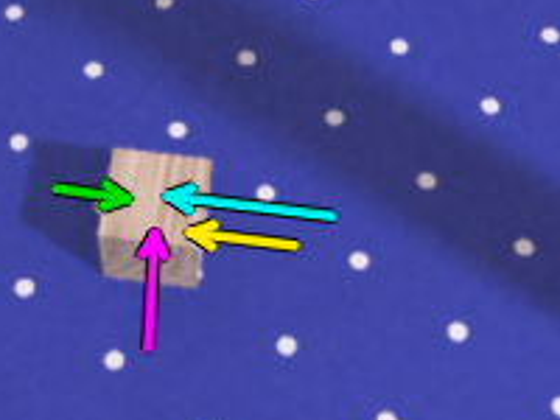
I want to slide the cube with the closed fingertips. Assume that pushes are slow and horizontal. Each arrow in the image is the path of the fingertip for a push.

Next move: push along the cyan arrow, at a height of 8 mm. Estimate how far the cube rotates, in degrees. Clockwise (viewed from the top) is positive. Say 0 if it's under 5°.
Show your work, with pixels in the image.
The push goes from (332, 216) to (168, 196).
In the image, it goes mostly left.
The center of mass is at (156, 219). Projected to the push's height, it's at (156, 231).
The push's line passes above the center of mass.
Pushing left, above the center of mass, turns it counterclockwise.
Answer: -43
